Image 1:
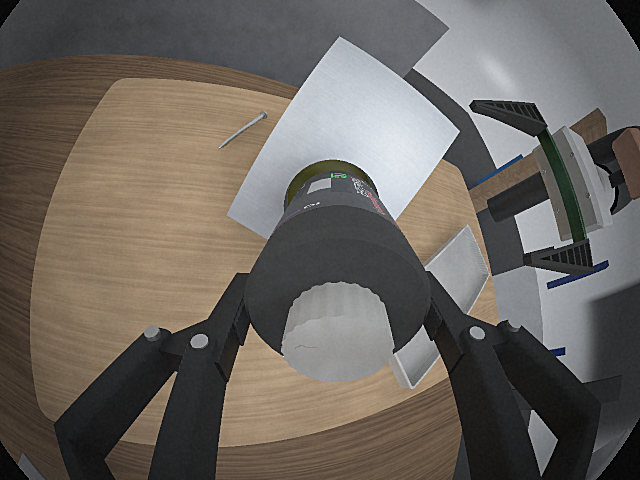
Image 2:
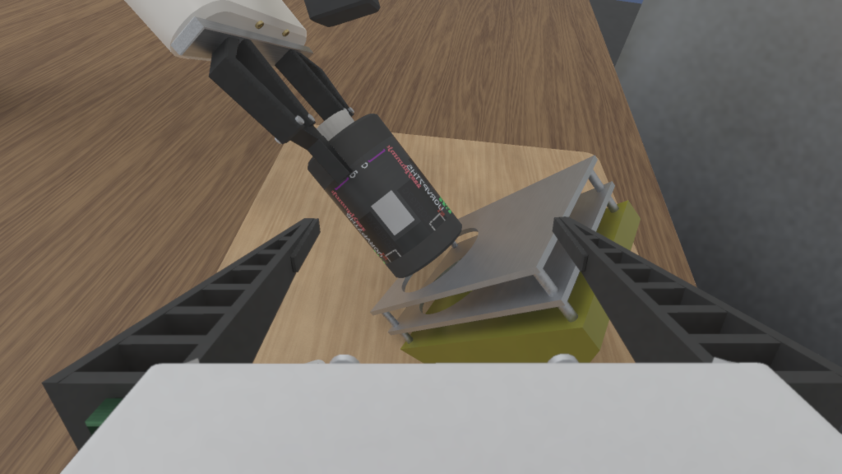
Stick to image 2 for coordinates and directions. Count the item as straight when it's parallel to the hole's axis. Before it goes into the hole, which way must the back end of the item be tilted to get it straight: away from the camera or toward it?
The back end must be tilted 4° toward the camera.
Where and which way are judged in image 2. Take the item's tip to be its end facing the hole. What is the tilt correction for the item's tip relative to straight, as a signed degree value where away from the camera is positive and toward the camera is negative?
+4°
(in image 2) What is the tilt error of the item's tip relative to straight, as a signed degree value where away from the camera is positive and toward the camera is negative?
-4°
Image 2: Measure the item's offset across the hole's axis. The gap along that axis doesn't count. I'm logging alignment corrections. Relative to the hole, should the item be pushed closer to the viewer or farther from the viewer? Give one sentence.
It should be pushed farther from the viewer.
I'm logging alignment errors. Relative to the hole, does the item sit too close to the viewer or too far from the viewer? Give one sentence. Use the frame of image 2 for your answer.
It sits too close to the viewer.
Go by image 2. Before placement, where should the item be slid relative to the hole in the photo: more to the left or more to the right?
It should be slid more to the right.
